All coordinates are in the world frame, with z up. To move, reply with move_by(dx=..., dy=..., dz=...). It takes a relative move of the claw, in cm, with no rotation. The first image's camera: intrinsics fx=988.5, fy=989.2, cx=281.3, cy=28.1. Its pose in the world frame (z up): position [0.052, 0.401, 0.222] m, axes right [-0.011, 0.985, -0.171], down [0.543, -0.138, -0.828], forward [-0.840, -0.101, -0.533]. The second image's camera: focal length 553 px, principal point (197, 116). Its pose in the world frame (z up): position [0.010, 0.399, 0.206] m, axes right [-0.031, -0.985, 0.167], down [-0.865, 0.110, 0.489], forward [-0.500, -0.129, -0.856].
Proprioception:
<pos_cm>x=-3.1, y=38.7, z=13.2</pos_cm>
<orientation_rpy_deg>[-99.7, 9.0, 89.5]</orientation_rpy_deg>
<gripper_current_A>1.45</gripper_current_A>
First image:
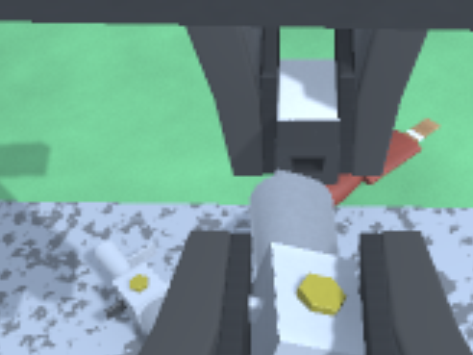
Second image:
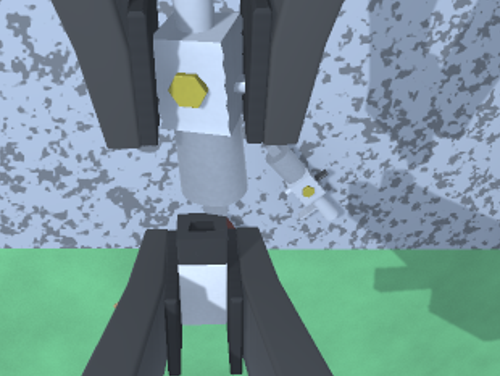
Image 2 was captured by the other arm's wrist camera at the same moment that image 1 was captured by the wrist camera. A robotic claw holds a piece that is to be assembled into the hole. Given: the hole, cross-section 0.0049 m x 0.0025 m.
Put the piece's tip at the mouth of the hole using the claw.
move_by(dx=-0.6, dy=0.2, dz=-0.3)
